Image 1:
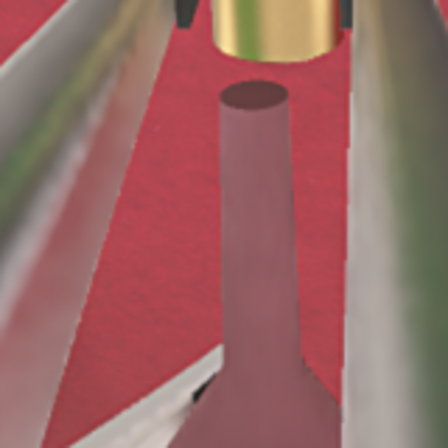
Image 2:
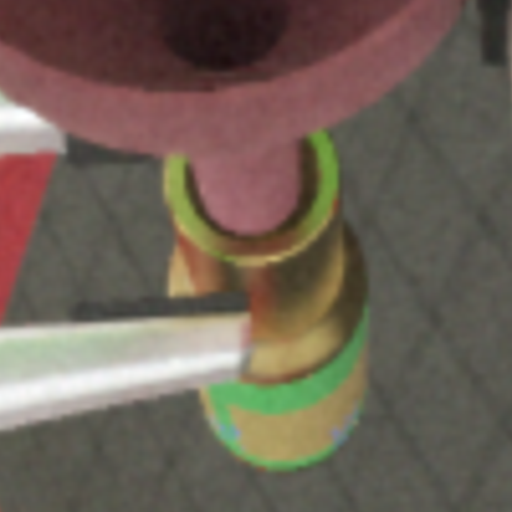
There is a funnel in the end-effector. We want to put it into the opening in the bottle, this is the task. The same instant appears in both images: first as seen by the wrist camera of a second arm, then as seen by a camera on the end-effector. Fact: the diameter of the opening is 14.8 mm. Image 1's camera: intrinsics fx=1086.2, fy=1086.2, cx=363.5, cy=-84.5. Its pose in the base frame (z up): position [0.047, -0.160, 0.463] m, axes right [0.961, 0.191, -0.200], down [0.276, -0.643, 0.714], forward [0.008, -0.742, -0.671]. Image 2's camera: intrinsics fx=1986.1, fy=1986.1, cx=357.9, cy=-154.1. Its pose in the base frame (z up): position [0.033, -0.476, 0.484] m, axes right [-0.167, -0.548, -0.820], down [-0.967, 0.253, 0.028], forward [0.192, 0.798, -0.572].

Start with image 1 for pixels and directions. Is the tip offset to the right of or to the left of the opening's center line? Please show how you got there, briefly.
Tip at (254, 94), opening at (279, 37)
Gap along the axis ≈ 9.1 mm
Pushed straight in, it lands at (252, 37)
Its miss has a component of 27.2 px left
Scale that way ≈ 6.9 px/mm
Offset = 27.2 / 6.9 = 3.9 mm
So: Left
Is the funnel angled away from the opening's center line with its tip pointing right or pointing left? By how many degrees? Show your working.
Tip at (254, 94)
50 mm back along its center line: (262, 378)
If it were straight, that would be at (262, 378)
The difference has a component of 0.0 px right
At about 6.25 px/mm, that's 0.0 / 6.25 = 0.0 mm
Its tail end leans asin(0.0 / 50) = 0° that way
So: 0°
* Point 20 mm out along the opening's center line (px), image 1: (282, 160)
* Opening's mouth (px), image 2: (252, 175)
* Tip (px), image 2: (250, 185)
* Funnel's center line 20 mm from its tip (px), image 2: (240, 120)
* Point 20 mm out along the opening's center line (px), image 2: (243, 112)
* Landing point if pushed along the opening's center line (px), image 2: (254, 211)
